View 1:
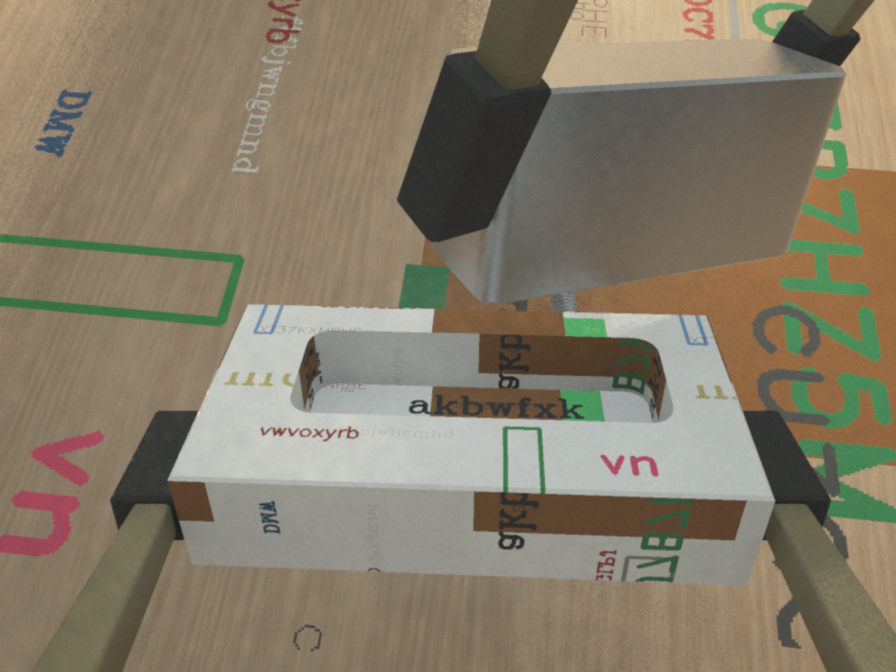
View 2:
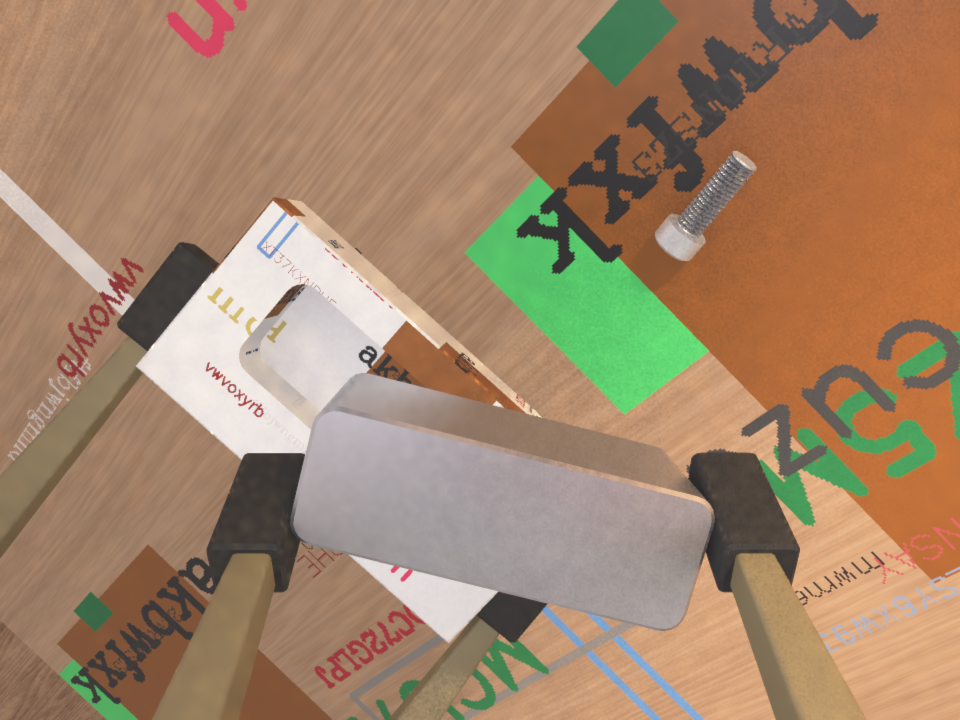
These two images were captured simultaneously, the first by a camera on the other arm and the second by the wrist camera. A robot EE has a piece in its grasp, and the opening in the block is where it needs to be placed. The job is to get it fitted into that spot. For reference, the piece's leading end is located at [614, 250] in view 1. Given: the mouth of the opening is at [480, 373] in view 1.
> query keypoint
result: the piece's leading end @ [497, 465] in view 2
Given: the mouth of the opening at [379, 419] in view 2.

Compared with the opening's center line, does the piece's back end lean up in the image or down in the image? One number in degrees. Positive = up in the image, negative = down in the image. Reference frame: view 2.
0
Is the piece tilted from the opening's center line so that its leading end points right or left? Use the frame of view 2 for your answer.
left
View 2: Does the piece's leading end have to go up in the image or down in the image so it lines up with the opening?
up
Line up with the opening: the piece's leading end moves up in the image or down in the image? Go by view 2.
up
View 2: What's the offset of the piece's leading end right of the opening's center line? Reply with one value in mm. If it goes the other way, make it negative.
20.9
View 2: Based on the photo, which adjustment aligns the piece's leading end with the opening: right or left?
left
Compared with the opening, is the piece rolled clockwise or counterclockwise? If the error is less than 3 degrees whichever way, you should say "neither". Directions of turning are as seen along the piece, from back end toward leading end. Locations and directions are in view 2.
counterclockwise
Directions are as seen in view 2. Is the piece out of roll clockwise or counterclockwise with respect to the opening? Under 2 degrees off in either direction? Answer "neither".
counterclockwise
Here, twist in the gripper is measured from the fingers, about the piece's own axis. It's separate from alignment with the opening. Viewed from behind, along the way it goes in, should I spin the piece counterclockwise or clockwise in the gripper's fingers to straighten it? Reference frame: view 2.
counterclockwise
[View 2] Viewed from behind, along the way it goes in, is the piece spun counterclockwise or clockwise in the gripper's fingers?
clockwise
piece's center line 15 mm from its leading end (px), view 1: [636, 147]
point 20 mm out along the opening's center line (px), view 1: [483, 247]
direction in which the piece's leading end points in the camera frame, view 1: [-0.08, 0.84, 0.54]
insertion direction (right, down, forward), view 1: [0.00, 0.81, 0.59]
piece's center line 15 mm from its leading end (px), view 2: [500, 495]
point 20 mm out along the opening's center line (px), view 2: [350, 447]
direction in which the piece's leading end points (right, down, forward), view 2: [0.00, -0.14, 0.99]
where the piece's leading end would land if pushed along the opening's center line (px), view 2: [504, 444]
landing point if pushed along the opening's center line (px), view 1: [604, 330]
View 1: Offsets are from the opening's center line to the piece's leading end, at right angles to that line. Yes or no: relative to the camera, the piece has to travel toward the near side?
Yes
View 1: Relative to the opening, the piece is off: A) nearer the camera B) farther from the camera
B
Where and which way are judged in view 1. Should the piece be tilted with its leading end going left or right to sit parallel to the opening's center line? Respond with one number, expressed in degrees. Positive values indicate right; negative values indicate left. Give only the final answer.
4
